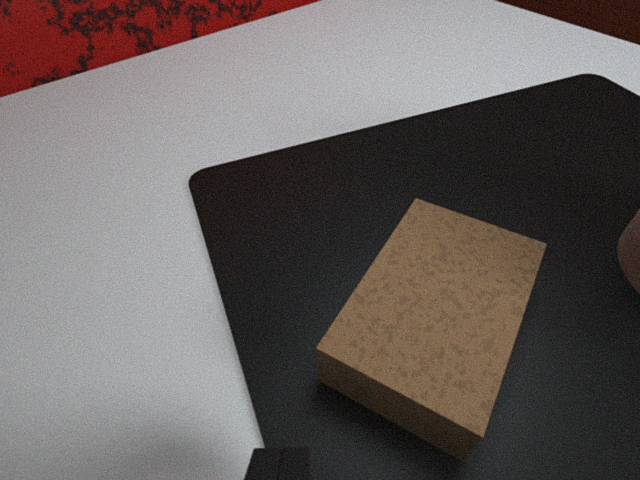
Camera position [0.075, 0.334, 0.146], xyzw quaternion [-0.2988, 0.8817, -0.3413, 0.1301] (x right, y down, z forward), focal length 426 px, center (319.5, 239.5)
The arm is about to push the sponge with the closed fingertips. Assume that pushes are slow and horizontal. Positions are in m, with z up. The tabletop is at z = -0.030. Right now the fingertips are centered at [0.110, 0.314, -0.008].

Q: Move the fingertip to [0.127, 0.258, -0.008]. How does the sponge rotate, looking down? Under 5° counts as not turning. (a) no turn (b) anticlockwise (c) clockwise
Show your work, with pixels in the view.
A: The push goes from [282, 476] to [341, 329].
In the view, it goes mostly up.
The center of mass is at [436, 309]. Projected to the push's height, it's at [439, 298].
The push's line passes left of the center of mass.
Pushing up, left of the center of mass, turns it clockwise.
Answer: c

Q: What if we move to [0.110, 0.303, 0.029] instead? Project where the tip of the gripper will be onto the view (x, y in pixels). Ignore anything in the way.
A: [298, 403]

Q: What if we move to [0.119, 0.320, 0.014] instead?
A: [239, 453]

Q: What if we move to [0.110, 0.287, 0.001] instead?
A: [333, 399]
